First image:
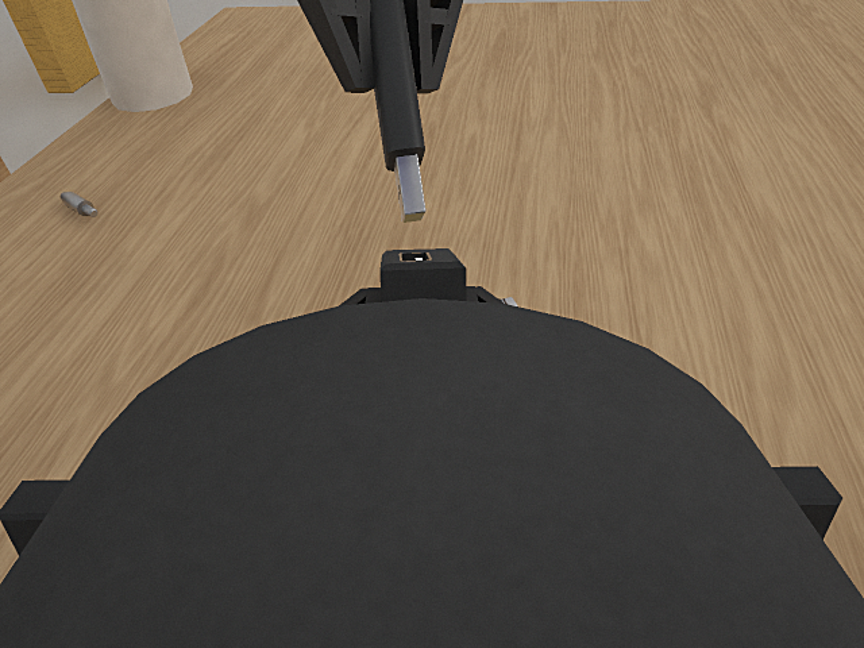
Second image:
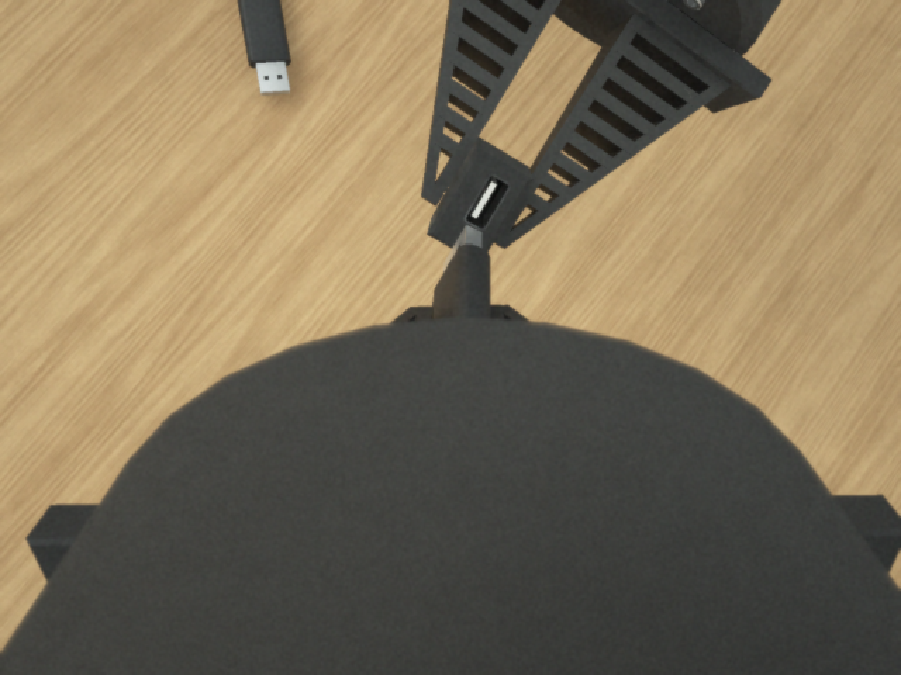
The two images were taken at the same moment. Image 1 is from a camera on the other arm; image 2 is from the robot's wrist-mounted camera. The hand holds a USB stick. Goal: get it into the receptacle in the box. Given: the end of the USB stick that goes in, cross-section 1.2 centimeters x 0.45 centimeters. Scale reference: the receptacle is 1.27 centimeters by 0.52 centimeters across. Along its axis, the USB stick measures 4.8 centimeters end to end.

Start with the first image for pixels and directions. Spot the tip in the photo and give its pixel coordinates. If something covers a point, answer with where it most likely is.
(413, 217)

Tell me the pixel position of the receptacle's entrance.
(414, 256)

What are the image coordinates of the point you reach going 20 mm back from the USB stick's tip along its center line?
(399, 124)

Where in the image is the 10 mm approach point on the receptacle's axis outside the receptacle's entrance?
(413, 205)

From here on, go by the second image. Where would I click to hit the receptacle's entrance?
(487, 202)

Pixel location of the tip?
(462, 247)

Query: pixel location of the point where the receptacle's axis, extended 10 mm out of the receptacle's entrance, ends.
(487, 213)

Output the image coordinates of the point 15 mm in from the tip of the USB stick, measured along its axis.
(461, 281)

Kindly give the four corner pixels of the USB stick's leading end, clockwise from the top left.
(465, 224), (482, 232), (460, 269), (443, 262)

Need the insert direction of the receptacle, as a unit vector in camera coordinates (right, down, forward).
[0.05, -0.43, 0.90]

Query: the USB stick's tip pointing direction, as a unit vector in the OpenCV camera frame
[0.04, -0.62, 0.78]

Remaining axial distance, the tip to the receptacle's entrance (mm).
7.0 mm

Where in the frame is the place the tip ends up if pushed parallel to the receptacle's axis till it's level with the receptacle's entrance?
(463, 239)

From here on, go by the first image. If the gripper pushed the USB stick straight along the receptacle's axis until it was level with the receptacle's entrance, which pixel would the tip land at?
(414, 250)

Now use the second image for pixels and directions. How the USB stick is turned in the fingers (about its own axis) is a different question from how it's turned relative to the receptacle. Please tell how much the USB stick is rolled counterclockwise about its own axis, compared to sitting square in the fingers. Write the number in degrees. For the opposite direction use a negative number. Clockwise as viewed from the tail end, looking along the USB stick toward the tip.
-27.5

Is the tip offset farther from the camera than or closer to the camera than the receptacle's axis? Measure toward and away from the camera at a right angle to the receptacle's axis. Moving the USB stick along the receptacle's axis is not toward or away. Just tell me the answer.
Farther

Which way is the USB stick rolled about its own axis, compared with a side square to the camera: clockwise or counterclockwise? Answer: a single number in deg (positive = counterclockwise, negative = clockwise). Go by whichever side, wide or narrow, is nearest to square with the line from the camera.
-24.3

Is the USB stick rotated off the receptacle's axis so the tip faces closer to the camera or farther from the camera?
Closer

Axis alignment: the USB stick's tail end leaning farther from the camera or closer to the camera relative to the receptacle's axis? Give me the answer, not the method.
Farther
